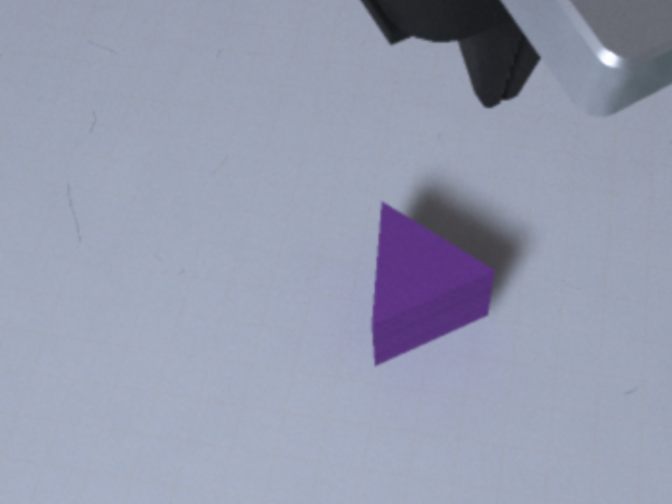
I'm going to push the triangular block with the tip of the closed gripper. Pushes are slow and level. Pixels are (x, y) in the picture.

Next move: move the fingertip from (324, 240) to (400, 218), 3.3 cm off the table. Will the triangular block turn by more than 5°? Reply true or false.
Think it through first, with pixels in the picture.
In the picture, it goes mostly right.
The center of mass is at (415, 287). Projected to the push's height, it's at (415, 276).
The push's line passes above the center of mass.
Pushing right, above the center of mass, turns it clockwise.
Answer: true
